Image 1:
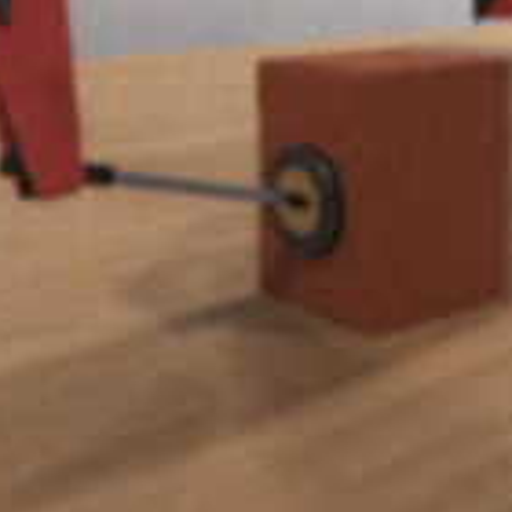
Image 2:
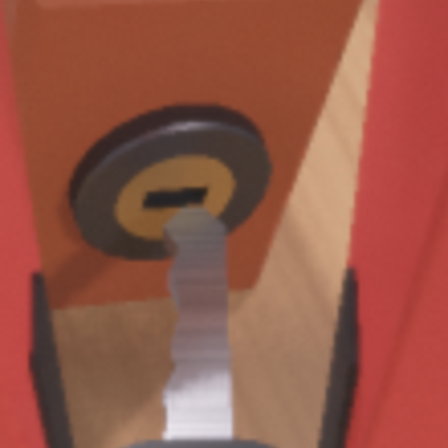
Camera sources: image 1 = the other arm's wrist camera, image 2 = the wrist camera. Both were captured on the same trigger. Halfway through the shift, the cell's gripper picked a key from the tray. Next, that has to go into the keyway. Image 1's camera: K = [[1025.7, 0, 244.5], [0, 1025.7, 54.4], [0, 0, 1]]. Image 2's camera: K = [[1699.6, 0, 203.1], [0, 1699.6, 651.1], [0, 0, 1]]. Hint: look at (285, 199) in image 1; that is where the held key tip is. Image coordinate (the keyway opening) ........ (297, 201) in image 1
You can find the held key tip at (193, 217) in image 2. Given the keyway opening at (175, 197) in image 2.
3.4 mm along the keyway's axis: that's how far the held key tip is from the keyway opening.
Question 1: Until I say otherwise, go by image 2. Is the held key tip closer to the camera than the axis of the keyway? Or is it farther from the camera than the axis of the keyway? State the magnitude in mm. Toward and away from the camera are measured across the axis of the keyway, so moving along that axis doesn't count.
closer, 0.7 mm
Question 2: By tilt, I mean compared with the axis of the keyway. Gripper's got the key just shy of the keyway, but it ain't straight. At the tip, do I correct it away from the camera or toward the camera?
Toward
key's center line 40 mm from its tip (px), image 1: (65, 172)
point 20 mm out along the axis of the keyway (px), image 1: (206, 218)
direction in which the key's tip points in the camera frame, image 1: [0.94, 0.16, 0.32]
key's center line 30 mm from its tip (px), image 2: (196, 432)
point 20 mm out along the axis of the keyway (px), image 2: (230, 361)
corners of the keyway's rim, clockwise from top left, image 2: (145, 190), (209, 185), (203, 204), (140, 210)
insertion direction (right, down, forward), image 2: [-0.27, -0.89, 0.38]
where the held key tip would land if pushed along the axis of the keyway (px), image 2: (184, 190)
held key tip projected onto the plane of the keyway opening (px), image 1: (300, 196)
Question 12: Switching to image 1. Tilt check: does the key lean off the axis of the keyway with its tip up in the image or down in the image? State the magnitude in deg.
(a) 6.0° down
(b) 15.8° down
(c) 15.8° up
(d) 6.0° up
b
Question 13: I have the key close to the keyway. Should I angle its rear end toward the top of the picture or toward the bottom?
Bottom
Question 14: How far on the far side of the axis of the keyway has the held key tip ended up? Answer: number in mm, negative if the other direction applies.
-1.0
